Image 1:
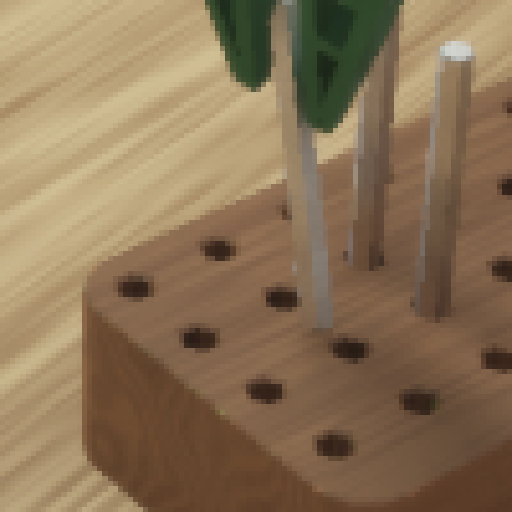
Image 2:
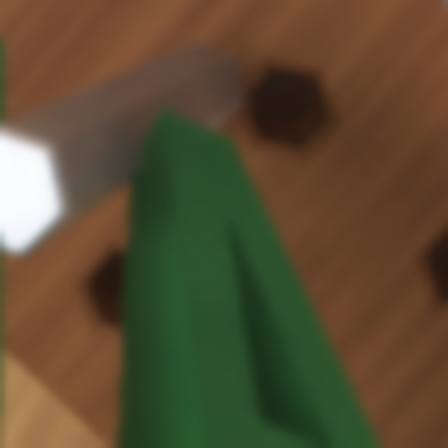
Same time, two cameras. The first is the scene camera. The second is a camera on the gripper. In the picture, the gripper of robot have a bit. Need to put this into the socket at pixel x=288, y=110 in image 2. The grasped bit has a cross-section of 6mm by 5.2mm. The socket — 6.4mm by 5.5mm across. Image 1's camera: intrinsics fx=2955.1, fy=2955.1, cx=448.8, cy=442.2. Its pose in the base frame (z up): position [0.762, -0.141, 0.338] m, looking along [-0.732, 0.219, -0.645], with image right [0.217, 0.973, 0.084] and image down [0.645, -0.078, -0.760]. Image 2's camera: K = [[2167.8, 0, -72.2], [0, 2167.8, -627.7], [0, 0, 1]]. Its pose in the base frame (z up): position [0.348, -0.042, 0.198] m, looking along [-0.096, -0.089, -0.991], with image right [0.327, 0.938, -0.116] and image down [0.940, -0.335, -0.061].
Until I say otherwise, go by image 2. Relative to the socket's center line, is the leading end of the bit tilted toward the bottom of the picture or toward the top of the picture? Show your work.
Leading end at (206, 84)
50 mm back along its center line: (46, 171)
If it were straight, that would be at (217, 348)
The difference has a component of 160.9 px toward the top of the picture
At about 20.23 px/mm, that's 160.9 / 20.23 = 8.0 mm
Its rear end leans asin(8.0 / 50) = 9° that way, so its leading end points toward the bottom of the picture
=> down

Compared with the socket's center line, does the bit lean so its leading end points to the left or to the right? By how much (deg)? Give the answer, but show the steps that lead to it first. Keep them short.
Leading end at (206, 84)
50 mm back along its center line: (46, 171)
If it were straight, that would be at (217, 348)
The difference has a component of 171.0 px to the left
At about 19.86 px/mm, that's 171.0 / 19.86 = 8.6 mm
Its rear end leans asin(8.6 / 50) = 10° that way, so its leading end points to the right
=> right, 10°

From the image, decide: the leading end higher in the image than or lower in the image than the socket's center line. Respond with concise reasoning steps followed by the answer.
Leading end at (206, 84), socket at (288, 110)
Gap along the axis ≈ 1.9 mm
Pushed straight in, it lands at (206, 77)
Its miss has a component of 30.5 px toward the top of the picture
Scale that way ≈ 13.86 px/mm
Offset = 30.5 / 13.86 = 2.2 mm
=> higher
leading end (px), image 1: (317, 325)
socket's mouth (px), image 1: (350, 347)
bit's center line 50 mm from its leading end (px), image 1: (288, 43)
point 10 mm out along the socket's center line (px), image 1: (354, 299)
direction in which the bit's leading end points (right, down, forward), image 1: [0.07, 0.86, 0.50]
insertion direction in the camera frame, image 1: [-0.08, 0.76, 0.64]
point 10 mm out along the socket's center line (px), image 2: (295, 150)
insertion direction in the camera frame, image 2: [0.12, 0.06, 0.99]
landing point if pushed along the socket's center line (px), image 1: (317, 334)

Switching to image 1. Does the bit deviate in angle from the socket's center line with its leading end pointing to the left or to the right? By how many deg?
right, 9°
